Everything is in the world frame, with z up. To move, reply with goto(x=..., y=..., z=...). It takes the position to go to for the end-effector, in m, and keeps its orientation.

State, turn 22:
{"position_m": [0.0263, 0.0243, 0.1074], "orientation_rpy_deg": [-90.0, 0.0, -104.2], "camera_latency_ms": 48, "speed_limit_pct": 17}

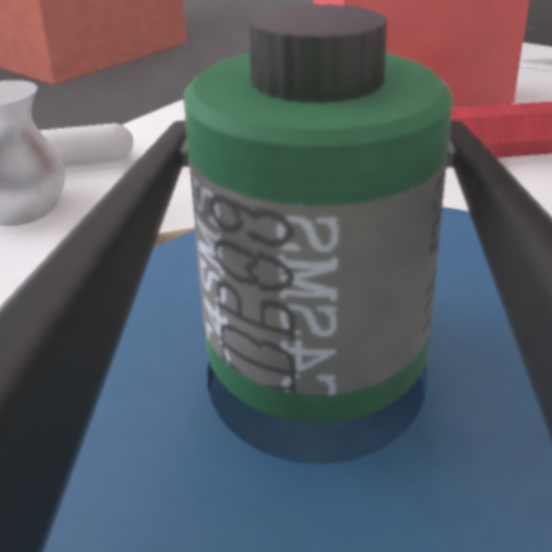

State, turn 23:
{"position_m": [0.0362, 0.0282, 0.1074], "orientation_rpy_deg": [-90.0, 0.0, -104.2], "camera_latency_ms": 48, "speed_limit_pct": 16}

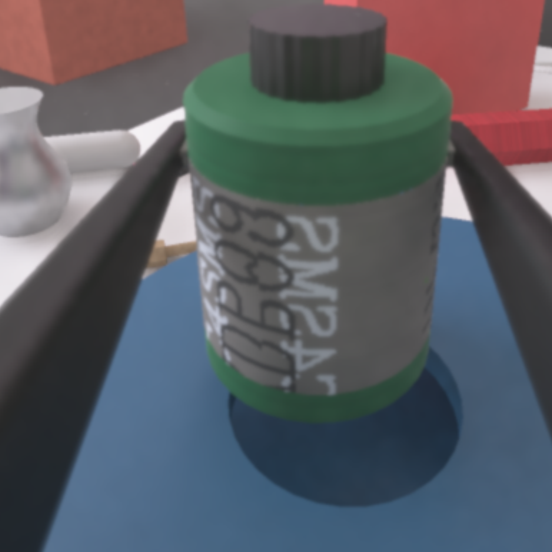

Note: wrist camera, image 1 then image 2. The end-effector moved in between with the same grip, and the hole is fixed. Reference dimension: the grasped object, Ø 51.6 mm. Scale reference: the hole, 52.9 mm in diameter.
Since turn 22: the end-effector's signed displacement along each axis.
[0.0099, 0.0039, 0.0000]
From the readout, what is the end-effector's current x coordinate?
0.0362
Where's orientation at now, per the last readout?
[-90.0, 0.0, -104.2]
